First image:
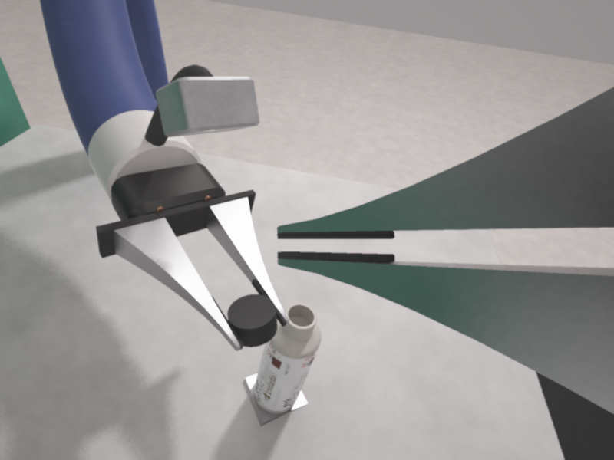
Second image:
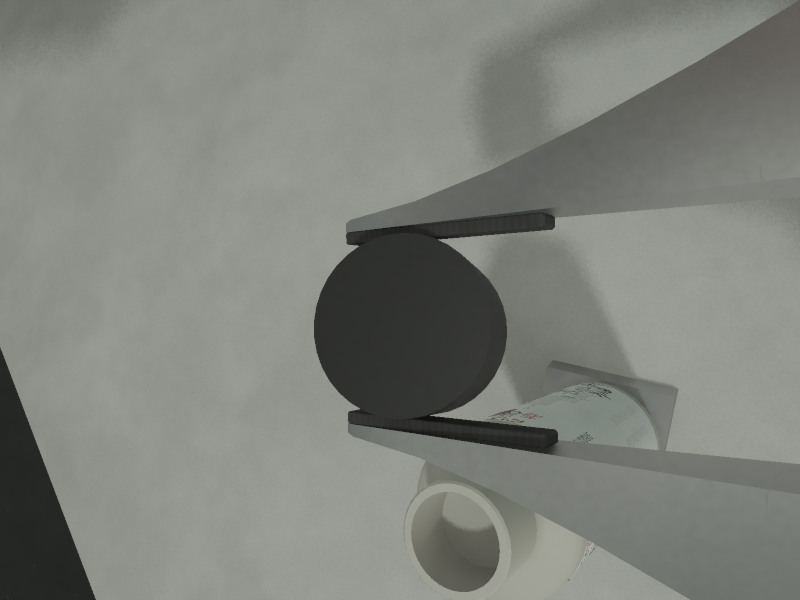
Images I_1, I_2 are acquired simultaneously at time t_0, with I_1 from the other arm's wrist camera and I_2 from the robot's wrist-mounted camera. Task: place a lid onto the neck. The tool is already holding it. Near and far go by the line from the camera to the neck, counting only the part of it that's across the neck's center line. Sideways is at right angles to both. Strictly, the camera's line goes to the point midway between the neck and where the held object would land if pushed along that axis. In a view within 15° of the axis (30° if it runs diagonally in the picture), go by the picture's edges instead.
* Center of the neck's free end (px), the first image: (301, 315)
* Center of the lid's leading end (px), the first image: (254, 328)
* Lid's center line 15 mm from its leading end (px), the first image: (251, 310)
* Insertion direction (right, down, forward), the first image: [-0.22, 0.77, 0.61]
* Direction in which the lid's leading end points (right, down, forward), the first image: [0.02, 0.84, 0.54]
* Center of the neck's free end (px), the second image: (453, 541)
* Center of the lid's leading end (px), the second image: (425, 332)
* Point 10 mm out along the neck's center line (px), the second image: (428, 559)
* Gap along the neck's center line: 11.6 mm
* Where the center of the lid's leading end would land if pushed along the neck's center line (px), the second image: (455, 329)
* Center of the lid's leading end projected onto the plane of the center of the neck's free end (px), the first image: (251, 340)
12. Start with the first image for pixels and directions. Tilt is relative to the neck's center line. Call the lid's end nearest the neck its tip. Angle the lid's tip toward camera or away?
away
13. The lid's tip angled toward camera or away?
toward
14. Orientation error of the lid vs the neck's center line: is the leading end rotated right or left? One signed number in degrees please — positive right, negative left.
14
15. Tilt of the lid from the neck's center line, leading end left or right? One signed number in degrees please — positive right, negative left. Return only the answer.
14
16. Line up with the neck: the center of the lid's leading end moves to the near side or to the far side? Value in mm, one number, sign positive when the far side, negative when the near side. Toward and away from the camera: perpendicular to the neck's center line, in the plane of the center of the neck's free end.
29.3
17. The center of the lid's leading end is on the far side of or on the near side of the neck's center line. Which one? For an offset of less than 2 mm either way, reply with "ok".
Near side
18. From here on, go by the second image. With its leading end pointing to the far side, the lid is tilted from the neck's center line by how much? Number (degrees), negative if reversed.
15
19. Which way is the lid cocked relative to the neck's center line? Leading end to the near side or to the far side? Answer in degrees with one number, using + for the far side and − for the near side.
15
